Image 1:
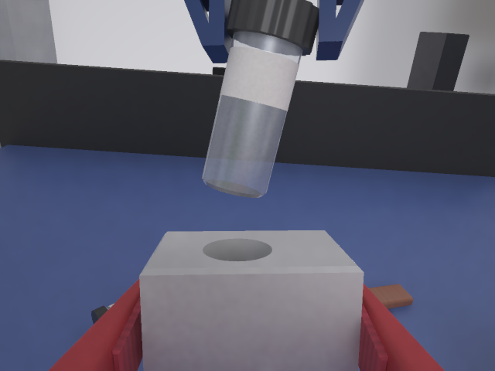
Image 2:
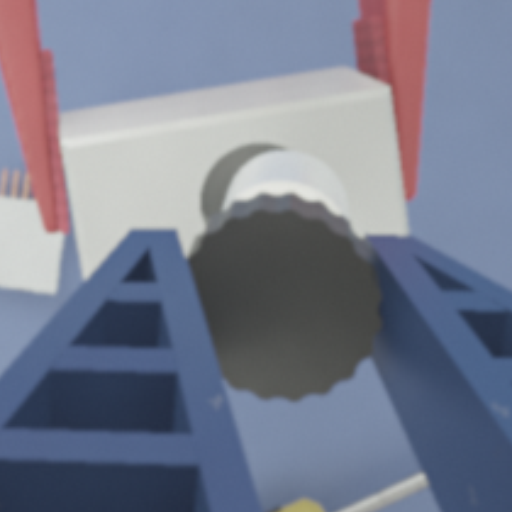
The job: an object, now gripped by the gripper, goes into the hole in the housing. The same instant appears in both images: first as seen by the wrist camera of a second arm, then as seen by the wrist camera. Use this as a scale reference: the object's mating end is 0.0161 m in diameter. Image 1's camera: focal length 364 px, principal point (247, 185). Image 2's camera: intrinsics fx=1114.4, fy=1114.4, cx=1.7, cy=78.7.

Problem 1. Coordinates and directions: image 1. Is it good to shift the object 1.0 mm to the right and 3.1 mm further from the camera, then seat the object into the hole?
No. Swing the object's rear end 13° to the left and 2° further from the camera, pivoting on its tip. Then make that move, and push it straight in.
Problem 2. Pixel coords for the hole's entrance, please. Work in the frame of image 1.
(237, 248)
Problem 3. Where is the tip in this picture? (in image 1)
(233, 188)
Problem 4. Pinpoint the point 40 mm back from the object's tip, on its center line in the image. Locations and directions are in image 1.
(274, 18)
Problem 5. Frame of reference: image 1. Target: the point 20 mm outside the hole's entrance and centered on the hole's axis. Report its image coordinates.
(237, 172)
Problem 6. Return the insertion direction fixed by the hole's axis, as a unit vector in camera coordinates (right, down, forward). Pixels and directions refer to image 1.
[0.00, 0.99, 0.15]
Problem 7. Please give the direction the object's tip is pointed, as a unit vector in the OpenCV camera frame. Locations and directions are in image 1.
[-0.23, 0.95, 0.18]
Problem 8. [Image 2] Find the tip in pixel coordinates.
(286, 206)
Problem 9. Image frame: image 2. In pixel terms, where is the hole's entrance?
(259, 200)
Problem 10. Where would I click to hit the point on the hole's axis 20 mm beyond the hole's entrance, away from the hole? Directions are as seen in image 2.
(287, 236)
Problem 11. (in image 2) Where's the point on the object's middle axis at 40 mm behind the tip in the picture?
(277, 297)
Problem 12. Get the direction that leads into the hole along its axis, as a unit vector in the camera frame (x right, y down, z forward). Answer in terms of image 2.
[0.04, -0.13, 0.99]
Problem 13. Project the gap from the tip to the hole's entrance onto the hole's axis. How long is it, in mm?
16.4 mm
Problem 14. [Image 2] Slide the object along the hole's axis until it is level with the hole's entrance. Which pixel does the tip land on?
(263, 180)
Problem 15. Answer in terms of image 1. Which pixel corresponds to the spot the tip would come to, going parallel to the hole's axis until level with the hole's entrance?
(233, 252)
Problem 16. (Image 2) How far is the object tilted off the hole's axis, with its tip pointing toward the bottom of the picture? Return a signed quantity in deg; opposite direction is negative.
0
